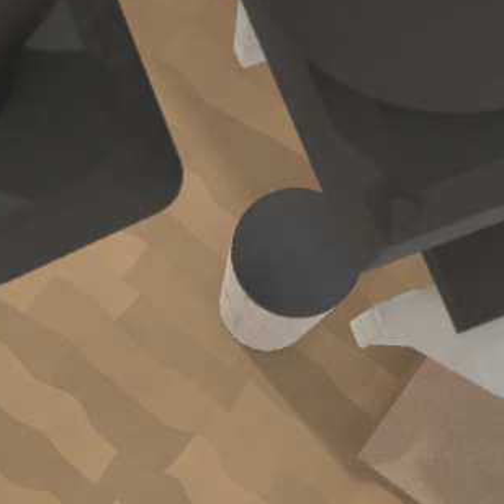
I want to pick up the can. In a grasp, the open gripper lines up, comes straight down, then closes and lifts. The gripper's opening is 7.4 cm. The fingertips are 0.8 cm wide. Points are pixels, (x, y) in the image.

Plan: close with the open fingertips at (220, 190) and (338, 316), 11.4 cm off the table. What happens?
It's held firmly, and lifts cleanly.
